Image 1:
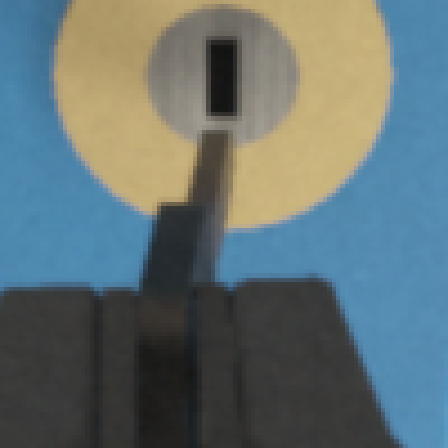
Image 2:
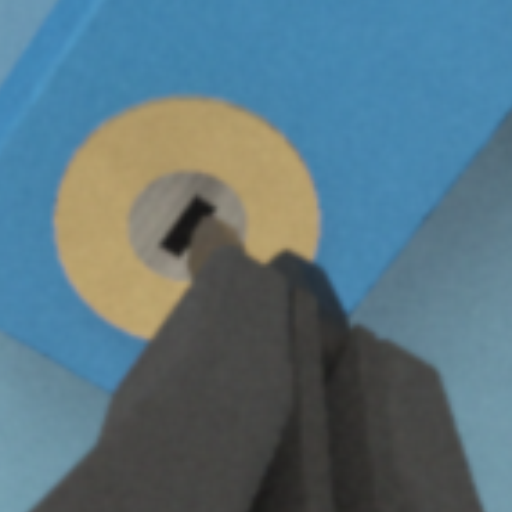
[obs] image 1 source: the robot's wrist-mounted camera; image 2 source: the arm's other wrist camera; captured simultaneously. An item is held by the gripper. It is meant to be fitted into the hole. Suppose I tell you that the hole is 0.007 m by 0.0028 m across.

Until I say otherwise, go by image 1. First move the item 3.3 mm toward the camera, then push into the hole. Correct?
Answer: No. Swing the item's rear end 5° right and 4° toward the camera, pivoting on its tip. Then make that move, and slide it straight in.
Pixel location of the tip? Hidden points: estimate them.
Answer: (220, 149)
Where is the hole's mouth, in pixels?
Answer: (222, 78)
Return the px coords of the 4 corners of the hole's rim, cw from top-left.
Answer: (205, 37), (240, 37), (239, 118), (205, 118)
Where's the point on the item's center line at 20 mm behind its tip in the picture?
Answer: (194, 278)
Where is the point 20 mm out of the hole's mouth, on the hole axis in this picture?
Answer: (221, 181)
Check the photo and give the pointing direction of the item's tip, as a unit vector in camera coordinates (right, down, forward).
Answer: [0.11, -0.55, 0.83]
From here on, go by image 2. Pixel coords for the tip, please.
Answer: (208, 229)
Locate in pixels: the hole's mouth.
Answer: (187, 226)
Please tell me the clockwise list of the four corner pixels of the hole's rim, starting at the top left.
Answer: (195, 193), (218, 207), (179, 259), (157, 245)
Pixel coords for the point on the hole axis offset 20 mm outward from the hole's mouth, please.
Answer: (192, 311)
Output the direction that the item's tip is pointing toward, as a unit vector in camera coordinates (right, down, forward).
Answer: [-0.18, -0.46, 0.87]
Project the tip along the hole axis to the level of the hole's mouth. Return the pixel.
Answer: (206, 202)
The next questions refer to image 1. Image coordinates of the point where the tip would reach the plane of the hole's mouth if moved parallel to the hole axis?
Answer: (221, 115)
